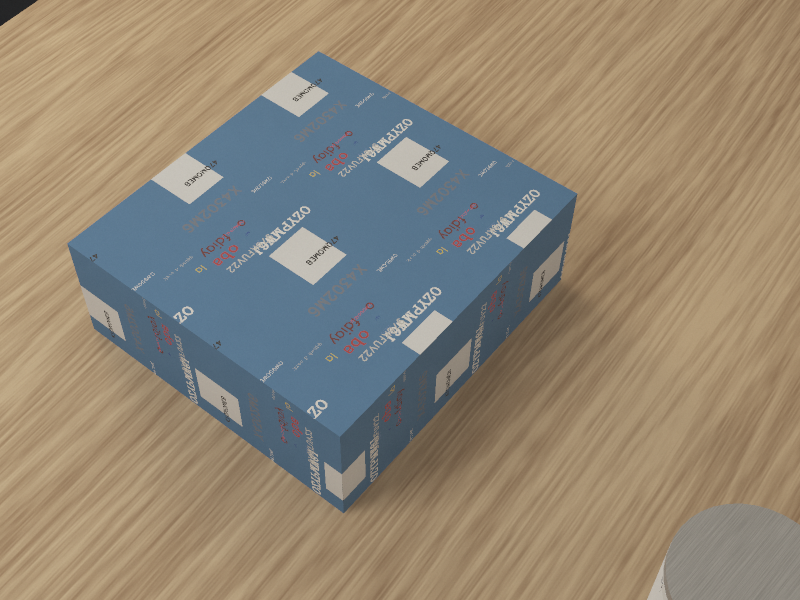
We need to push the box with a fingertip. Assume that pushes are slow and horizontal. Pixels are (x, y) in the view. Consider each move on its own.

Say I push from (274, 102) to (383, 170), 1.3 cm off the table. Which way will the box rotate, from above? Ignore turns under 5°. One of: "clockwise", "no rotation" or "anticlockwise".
clockwise

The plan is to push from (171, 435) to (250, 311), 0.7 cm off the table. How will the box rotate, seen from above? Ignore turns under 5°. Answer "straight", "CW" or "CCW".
CW

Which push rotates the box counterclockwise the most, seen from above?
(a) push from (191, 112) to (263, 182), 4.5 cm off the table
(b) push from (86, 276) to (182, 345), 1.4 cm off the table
(b)
